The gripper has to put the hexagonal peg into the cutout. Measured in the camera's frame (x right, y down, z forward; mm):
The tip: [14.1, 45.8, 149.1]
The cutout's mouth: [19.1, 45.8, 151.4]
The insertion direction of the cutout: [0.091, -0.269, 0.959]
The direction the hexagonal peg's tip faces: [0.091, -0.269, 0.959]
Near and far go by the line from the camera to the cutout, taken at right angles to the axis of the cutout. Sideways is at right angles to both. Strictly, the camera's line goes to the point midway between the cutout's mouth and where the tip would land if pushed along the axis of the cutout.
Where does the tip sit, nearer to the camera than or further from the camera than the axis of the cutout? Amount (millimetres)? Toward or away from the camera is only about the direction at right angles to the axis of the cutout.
nearer, 0.8 mm

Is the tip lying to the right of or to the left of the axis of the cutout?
left

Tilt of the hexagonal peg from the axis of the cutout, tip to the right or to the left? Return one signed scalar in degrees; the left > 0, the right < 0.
0

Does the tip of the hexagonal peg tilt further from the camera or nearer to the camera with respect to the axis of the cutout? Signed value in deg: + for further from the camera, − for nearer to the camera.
0
